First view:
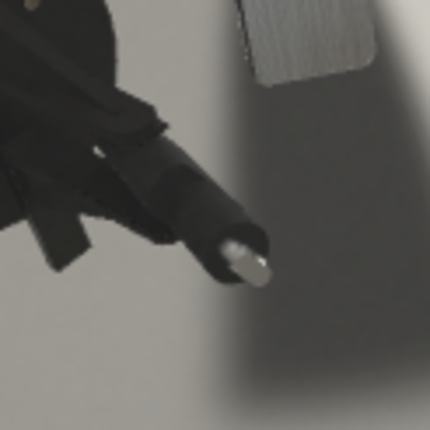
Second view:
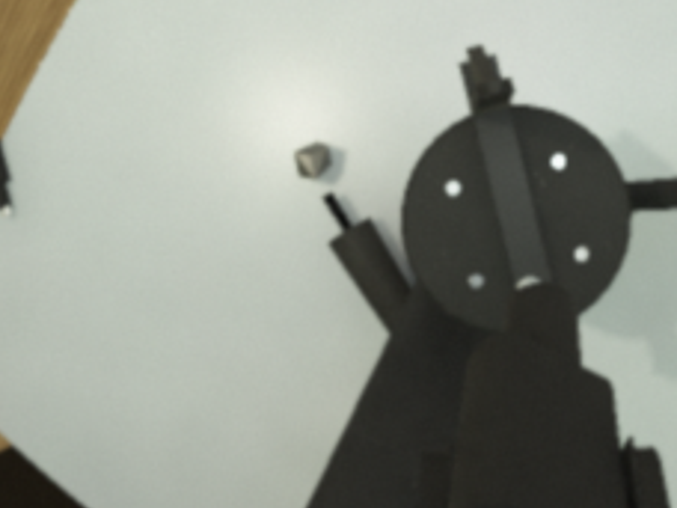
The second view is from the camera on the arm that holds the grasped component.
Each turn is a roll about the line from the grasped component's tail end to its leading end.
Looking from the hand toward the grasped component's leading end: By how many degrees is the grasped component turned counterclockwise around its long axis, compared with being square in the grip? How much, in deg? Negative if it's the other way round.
-28.5

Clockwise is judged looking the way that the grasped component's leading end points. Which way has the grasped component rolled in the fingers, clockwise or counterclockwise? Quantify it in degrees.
28.5 deg clockwise

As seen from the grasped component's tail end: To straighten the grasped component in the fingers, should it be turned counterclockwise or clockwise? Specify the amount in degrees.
28.5 deg counterclockwise
